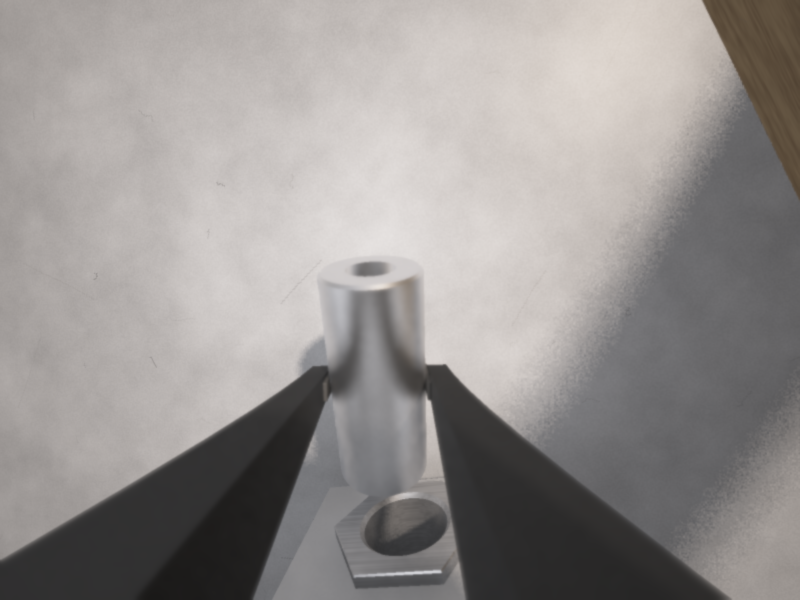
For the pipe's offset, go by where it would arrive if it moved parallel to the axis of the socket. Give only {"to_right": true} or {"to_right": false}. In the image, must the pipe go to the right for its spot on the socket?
{"to_right": true}

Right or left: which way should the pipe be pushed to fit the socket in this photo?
It should be pushed to the right.

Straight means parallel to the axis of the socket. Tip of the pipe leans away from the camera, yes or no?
Yes

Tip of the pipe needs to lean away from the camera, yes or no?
No

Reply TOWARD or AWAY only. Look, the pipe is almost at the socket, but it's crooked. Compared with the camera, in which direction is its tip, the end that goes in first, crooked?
AWAY

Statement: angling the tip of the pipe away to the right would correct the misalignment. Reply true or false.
true

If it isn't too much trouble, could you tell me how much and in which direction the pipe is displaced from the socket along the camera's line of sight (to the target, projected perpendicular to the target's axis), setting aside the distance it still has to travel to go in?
4 mm toward the camera
